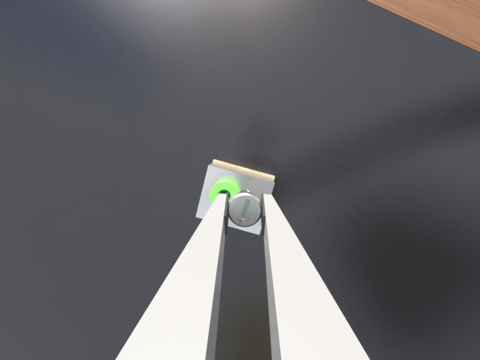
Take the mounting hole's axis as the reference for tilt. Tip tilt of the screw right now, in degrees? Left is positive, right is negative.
+3°
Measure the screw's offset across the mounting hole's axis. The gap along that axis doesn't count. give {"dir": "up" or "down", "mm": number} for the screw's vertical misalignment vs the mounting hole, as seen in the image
{"dir": "up", "mm": 9}
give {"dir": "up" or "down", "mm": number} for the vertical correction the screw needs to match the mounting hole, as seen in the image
{"dir": "down", "mm": 9}
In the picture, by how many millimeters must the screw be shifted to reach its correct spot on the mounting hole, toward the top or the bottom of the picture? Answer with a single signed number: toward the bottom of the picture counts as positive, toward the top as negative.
+9 mm
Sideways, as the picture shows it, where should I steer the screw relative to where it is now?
Further left
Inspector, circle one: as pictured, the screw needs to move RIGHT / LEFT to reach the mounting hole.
Left
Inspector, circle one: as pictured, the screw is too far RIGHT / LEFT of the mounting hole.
Right
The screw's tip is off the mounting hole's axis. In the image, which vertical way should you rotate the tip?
Up
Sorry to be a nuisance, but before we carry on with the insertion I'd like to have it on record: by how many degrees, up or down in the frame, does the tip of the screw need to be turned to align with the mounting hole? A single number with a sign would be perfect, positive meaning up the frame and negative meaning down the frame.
+2°
